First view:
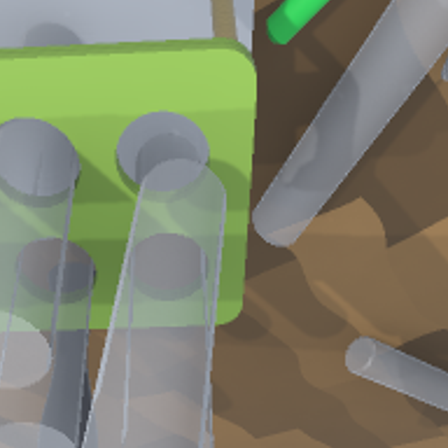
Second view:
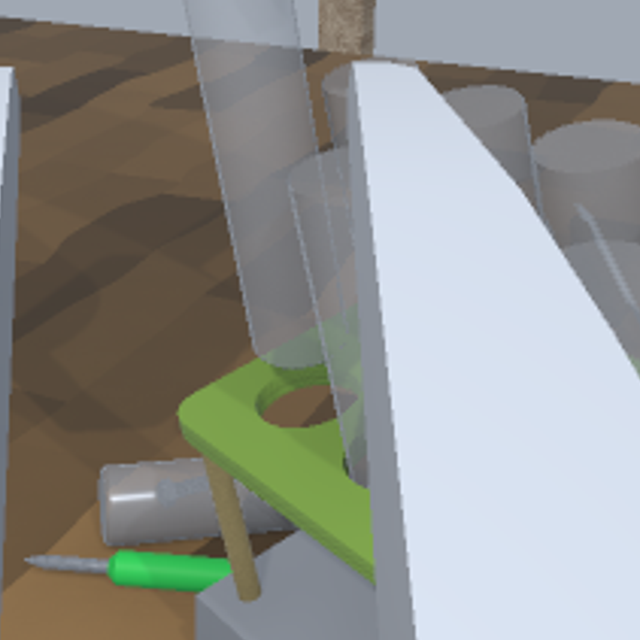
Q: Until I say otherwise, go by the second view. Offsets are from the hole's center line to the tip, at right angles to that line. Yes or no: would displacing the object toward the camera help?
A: Yes

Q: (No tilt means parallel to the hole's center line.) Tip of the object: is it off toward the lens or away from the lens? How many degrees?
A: Away from the lens, 6°

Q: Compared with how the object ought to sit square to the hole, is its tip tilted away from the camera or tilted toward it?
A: Away from the camera

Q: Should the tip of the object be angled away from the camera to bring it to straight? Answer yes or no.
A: no

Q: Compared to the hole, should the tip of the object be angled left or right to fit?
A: Right.

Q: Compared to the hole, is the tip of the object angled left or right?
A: Left.

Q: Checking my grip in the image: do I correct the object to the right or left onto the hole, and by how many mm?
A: Left, 1.2 mm
